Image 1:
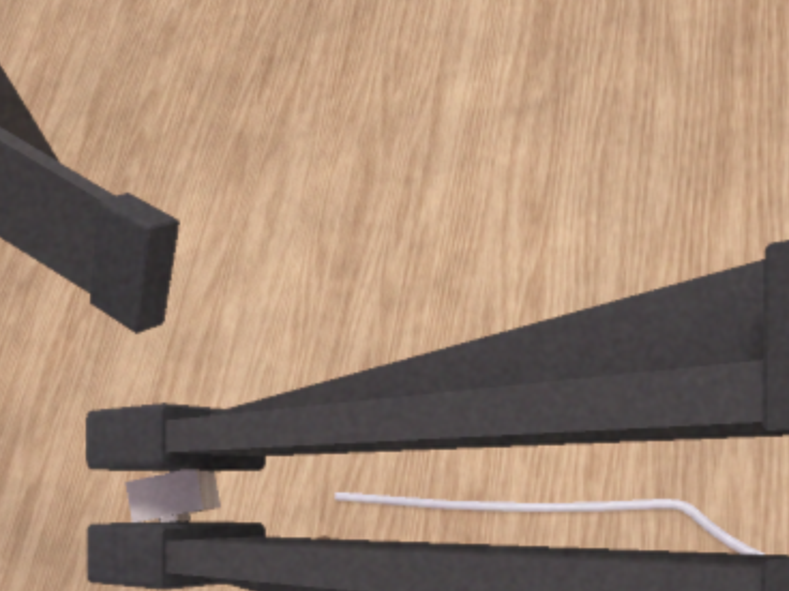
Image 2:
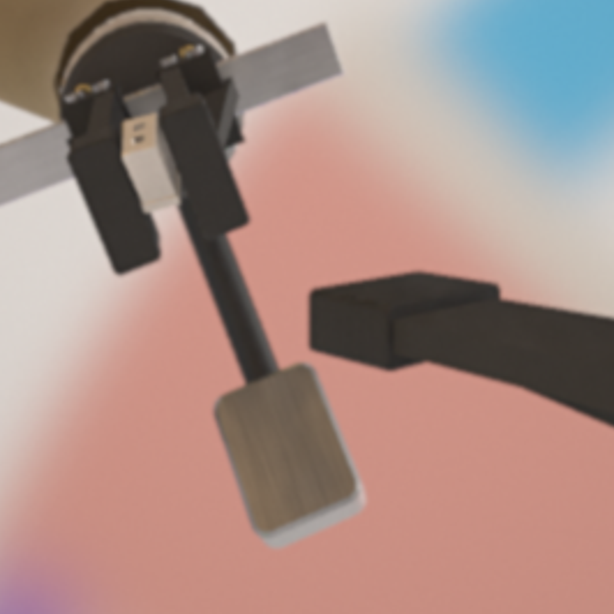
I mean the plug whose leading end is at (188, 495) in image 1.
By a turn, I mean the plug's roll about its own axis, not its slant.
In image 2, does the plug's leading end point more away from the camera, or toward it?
Toward

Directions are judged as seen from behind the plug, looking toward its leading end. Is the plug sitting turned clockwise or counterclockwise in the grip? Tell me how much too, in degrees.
Counterclockwise, 11°

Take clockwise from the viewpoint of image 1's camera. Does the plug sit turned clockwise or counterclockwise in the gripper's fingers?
Counterclockwise

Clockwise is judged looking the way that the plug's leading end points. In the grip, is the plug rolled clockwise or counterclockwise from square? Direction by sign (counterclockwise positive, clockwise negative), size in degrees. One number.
+11

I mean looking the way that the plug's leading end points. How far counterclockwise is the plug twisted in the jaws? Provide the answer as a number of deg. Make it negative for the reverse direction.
+11
